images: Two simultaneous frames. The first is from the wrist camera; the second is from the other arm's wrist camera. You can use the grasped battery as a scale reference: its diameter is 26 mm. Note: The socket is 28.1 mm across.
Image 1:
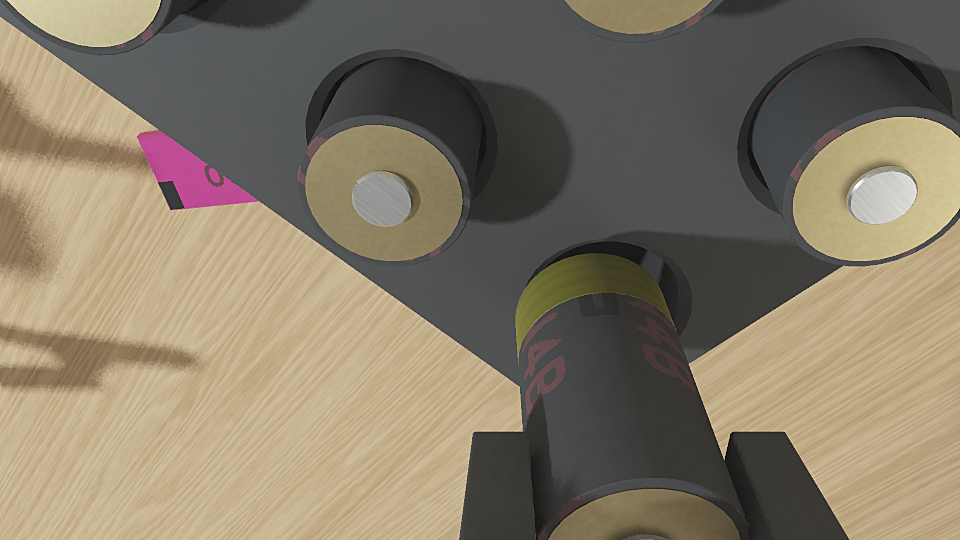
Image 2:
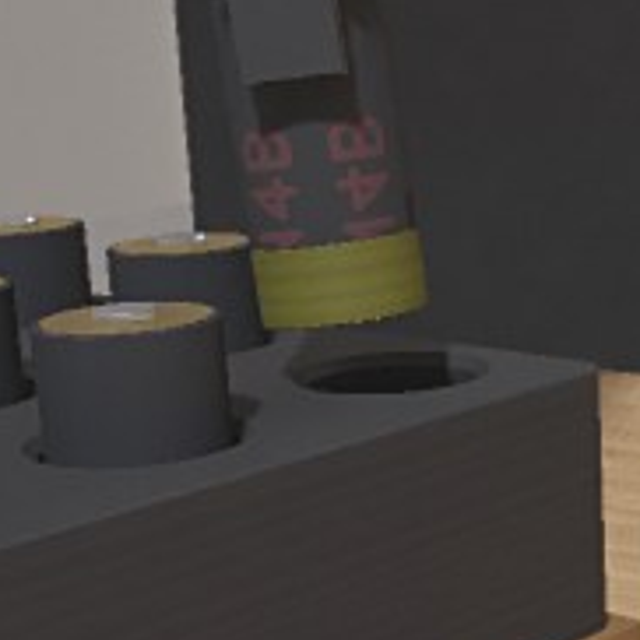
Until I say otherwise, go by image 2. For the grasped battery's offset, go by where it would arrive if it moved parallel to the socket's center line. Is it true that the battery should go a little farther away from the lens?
Yes
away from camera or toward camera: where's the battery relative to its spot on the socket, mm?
toward camera, 3.5 mm
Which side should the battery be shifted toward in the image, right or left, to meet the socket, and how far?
Right, 6.5 mm
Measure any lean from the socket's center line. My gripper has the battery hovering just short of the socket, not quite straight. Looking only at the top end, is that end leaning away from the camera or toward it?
Away from the camera.
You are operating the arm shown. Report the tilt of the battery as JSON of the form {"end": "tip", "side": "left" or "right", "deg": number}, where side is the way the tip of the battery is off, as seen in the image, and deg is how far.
{"end": "tip", "side": "right", "deg": 5}
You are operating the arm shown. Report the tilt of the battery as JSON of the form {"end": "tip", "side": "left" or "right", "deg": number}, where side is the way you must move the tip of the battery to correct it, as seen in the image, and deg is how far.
{"end": "tip", "side": "left", "deg": 5}
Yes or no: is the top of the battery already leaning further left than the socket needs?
yes
